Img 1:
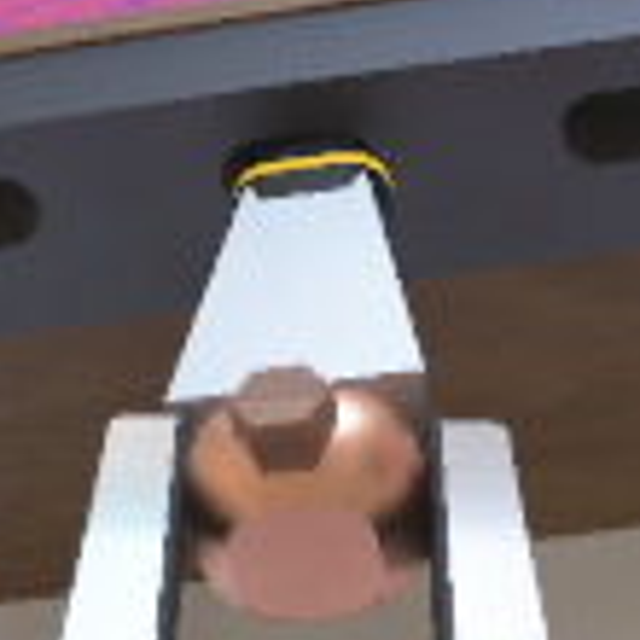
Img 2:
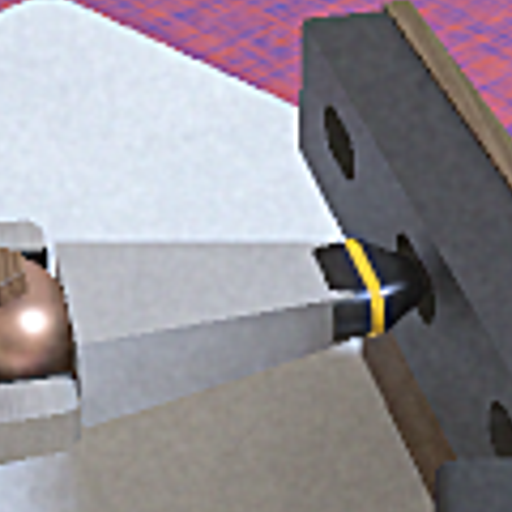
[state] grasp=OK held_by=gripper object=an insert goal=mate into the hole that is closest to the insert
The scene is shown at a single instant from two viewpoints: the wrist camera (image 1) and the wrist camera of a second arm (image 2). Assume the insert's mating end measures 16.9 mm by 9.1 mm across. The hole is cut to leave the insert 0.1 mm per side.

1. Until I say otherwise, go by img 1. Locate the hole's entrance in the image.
(296, 170)

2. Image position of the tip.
(312, 158)

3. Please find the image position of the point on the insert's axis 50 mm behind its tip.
(308, 446)

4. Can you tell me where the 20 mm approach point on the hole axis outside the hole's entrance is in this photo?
(294, 273)

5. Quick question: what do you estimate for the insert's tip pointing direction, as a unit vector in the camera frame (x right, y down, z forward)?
[0.00, -0.56, 0.83]

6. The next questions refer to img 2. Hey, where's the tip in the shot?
(414, 278)

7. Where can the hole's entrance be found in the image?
(414, 278)

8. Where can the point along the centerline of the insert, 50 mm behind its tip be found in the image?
(73, 331)

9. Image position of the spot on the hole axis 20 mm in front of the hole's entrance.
(284, 300)

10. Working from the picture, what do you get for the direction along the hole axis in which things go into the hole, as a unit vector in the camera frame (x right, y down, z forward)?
[0.94, -0.13, 0.31]

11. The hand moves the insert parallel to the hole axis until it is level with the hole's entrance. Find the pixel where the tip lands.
(420, 277)

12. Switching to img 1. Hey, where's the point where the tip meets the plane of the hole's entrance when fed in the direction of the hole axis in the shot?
(312, 154)

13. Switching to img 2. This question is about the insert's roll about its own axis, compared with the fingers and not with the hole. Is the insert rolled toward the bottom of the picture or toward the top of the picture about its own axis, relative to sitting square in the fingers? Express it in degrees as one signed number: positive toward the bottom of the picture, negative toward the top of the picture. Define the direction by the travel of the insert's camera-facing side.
-10

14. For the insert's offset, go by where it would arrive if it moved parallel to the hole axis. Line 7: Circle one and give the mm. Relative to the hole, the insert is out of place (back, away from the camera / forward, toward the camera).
Forward, toward the camera, 3 mm

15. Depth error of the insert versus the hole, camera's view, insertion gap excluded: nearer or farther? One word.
nearer

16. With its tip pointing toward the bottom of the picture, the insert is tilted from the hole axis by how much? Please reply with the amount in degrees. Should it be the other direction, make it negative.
0
